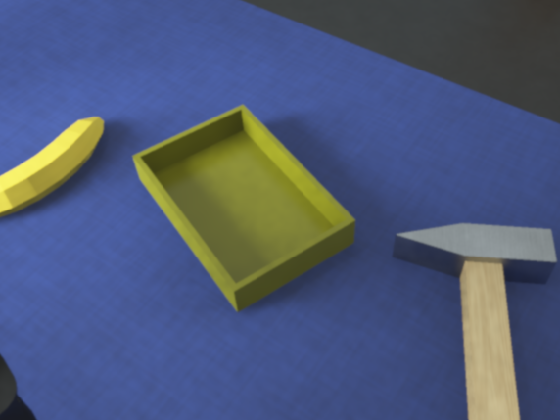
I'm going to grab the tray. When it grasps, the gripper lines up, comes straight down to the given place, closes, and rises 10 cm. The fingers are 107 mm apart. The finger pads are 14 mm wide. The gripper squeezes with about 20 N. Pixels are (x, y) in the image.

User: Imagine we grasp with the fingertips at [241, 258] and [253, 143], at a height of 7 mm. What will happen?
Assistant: A finger hits the tray on the way in.
